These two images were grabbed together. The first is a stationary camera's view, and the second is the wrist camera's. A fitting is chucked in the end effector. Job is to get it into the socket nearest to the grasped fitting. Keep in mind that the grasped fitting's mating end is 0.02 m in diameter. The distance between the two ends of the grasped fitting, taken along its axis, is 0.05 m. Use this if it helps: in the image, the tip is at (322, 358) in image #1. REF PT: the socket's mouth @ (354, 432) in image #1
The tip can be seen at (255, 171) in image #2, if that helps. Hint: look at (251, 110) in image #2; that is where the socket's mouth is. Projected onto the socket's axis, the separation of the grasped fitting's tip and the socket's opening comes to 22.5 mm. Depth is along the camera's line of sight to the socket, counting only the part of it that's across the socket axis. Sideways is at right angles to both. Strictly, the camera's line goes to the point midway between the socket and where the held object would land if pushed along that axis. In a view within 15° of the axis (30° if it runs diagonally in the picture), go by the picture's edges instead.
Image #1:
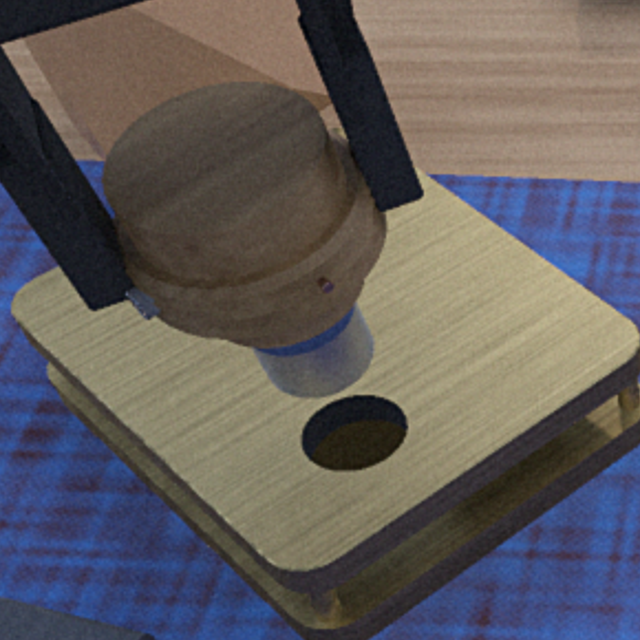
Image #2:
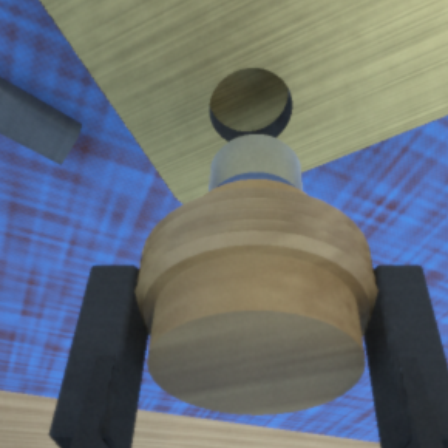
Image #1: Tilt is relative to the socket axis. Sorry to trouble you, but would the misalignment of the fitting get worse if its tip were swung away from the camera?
Yes
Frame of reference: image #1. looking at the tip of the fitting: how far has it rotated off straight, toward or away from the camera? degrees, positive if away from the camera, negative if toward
+3°
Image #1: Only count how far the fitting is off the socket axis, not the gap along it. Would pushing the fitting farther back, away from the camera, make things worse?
No
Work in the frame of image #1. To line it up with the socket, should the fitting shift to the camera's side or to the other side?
the other side
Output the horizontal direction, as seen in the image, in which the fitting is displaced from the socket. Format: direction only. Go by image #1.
left
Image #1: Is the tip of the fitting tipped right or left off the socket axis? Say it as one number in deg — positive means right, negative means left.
6
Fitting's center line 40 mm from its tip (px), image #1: (238, 199)
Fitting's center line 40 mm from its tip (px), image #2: (255, 322)
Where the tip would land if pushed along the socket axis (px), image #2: (246, 117)
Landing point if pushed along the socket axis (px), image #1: (351, 439)
